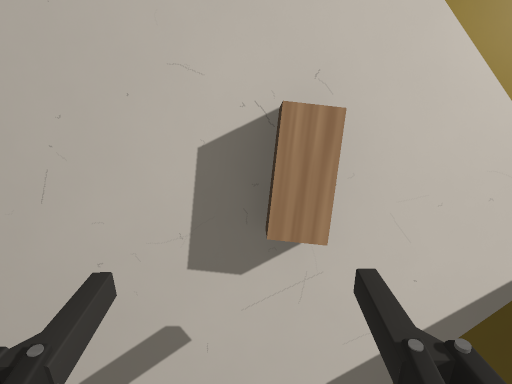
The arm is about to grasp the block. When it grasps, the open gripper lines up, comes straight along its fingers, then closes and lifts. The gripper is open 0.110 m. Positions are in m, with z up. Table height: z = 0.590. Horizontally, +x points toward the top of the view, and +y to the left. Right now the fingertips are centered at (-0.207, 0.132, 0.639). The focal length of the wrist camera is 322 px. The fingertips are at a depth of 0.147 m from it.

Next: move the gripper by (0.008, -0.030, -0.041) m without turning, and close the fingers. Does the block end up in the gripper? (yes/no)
no

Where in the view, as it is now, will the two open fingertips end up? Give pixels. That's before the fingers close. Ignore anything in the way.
(195, 242) and (384, 240)
